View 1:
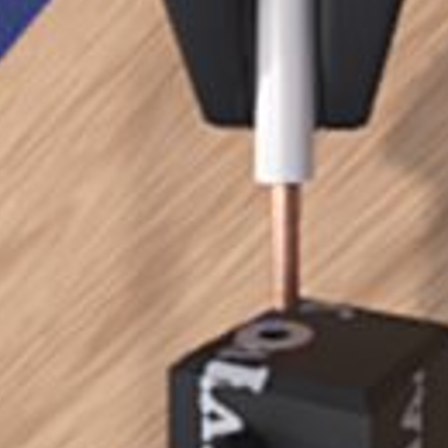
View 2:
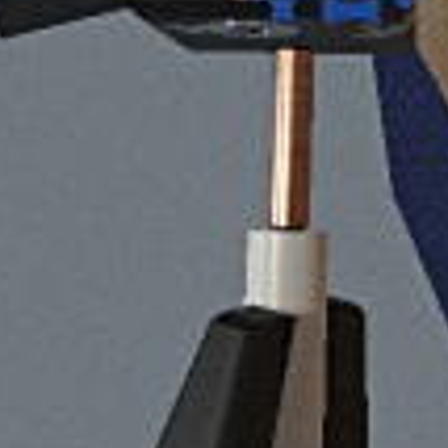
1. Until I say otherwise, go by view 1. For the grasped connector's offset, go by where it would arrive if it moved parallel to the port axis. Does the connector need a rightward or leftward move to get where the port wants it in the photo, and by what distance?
Leftward, 1.4 mm
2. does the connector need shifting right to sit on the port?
no
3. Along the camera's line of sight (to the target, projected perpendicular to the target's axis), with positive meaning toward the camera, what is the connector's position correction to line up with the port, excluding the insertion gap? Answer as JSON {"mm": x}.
{"mm": 4.6}
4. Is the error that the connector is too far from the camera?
Yes
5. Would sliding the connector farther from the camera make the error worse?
Yes
